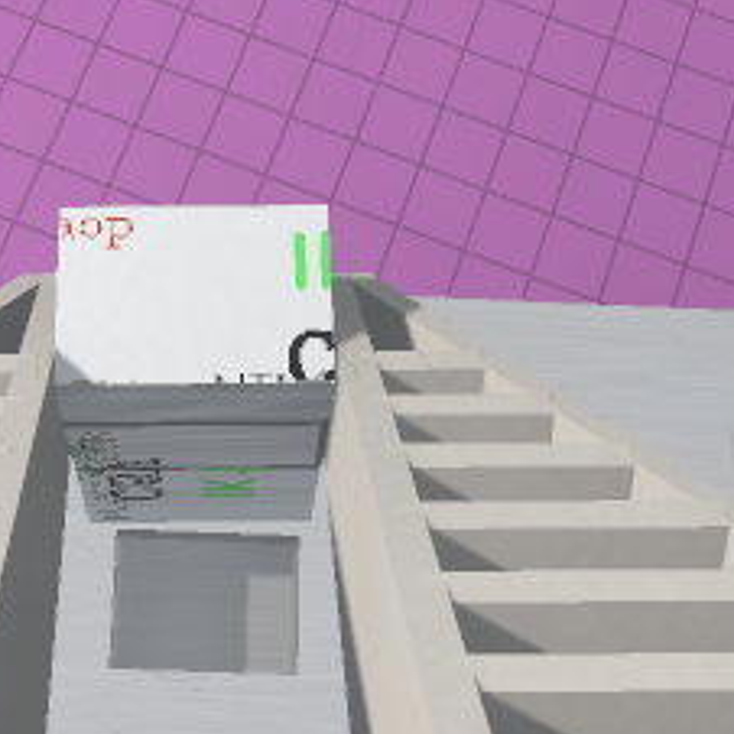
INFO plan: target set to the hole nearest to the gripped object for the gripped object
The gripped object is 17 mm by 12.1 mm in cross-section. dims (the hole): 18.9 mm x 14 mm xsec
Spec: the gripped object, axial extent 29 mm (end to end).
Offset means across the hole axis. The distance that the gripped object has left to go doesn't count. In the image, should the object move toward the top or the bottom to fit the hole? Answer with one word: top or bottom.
bottom
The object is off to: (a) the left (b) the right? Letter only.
a
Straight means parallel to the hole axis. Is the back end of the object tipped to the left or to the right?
left
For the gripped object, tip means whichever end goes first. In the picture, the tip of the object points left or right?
right
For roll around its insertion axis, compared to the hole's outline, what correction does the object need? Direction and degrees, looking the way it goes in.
Clockwise 2°
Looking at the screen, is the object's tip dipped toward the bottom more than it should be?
Yes
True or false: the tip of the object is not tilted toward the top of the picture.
True
